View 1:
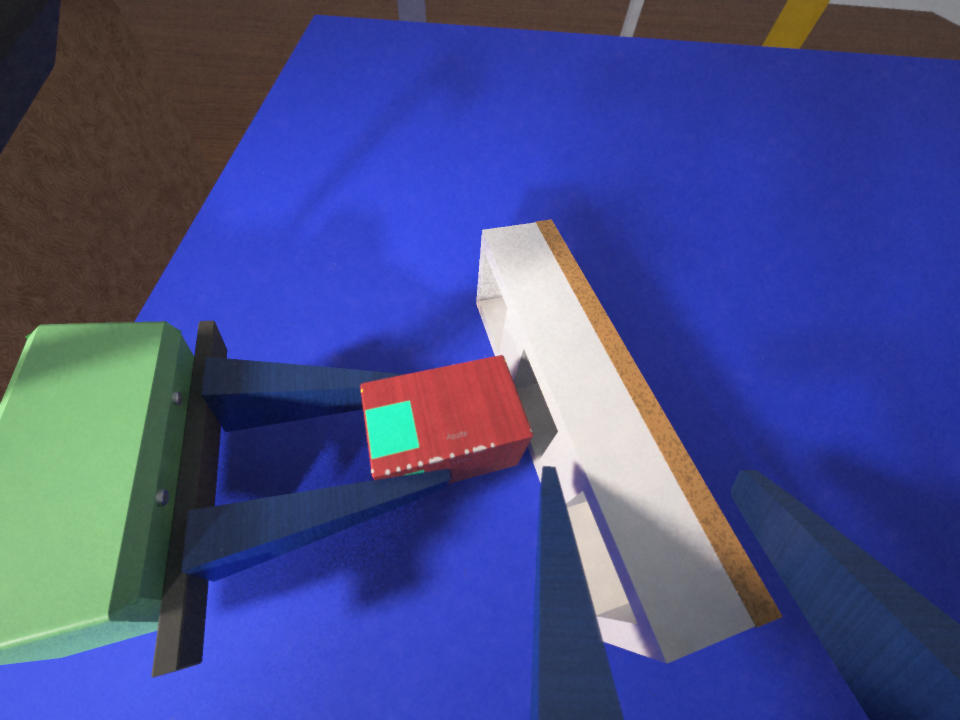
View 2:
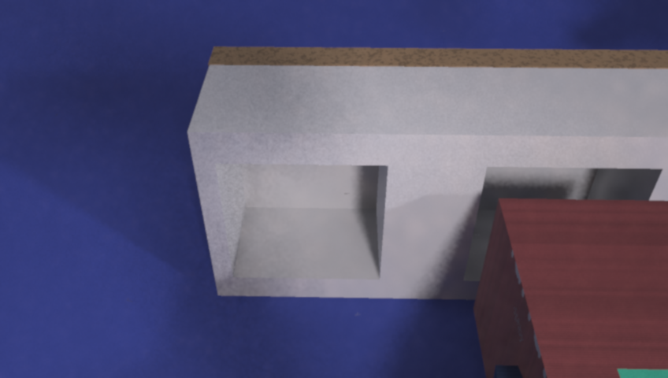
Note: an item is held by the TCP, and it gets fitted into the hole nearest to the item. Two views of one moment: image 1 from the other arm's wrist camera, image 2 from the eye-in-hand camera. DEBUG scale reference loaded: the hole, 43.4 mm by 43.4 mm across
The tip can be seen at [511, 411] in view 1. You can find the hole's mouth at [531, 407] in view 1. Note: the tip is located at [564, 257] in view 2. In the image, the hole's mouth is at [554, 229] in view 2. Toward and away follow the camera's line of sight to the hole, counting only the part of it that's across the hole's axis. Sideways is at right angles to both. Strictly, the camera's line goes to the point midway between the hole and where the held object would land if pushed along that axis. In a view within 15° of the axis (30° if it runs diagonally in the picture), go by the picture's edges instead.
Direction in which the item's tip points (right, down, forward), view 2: [0.02, -0.65, 0.76]
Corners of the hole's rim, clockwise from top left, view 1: [523, 347], [558, 431], [538, 462], [511, 389]
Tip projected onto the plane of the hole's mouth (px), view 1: [531, 406]
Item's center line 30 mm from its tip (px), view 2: [600, 356]
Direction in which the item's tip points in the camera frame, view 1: [0.96, -0.20, 0.20]
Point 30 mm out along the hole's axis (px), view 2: [586, 320]
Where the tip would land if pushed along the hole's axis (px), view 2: [554, 228]
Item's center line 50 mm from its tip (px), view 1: [409, 436]
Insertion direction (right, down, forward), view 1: [0.96, -0.20, 0.20]
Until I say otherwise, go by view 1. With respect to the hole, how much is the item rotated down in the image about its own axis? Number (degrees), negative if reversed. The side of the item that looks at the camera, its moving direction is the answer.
0
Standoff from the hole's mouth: 10.3 mm
